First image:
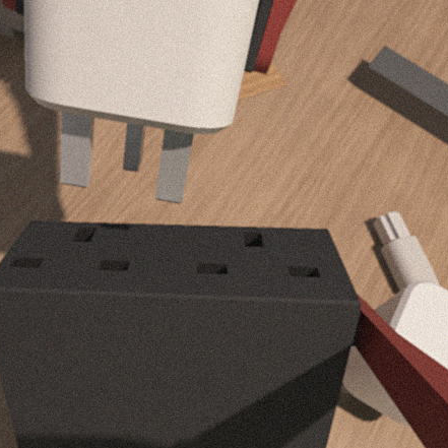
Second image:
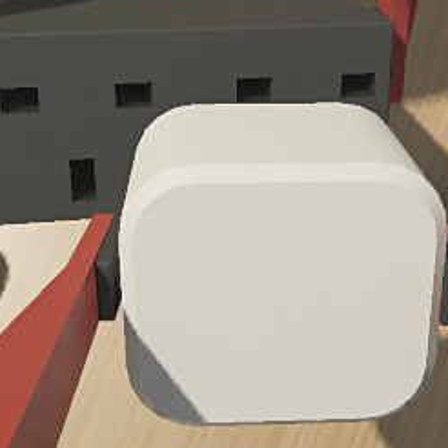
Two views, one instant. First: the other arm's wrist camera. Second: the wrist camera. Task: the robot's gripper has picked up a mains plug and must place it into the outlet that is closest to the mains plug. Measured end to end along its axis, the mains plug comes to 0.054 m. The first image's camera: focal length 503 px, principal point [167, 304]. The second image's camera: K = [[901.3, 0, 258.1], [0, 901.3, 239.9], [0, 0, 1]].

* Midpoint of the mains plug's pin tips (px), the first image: [128, 176]
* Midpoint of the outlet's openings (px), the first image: [78, 246]
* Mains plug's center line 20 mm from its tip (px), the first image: [136, 92]
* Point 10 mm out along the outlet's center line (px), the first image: [74, 211]
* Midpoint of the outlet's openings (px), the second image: [305, 132]
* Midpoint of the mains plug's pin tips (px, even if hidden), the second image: [260, 181]
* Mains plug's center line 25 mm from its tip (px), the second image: [269, 229]
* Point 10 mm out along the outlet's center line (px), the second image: [318, 146]
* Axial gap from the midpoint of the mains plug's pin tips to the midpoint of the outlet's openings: 18 mm
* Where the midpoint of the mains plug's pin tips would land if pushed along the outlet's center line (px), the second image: [241, 152]
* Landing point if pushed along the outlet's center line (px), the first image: [131, 242]

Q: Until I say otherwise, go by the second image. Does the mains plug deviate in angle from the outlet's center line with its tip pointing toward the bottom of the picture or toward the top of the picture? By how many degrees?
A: 1° down

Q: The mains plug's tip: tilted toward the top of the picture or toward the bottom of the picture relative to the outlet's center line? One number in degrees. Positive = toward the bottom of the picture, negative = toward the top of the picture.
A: 1

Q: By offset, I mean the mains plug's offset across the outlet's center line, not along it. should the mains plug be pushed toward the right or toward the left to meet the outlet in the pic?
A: toward the right

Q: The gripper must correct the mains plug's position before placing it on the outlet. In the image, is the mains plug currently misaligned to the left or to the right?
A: To the left

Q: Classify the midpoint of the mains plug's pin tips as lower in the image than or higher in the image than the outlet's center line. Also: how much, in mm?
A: 3 mm lower

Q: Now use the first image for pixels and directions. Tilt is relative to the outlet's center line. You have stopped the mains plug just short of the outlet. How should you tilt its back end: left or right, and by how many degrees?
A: Left, 8°

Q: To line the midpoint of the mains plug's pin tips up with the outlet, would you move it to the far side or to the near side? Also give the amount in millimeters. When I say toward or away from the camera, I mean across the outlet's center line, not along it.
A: 0 mm
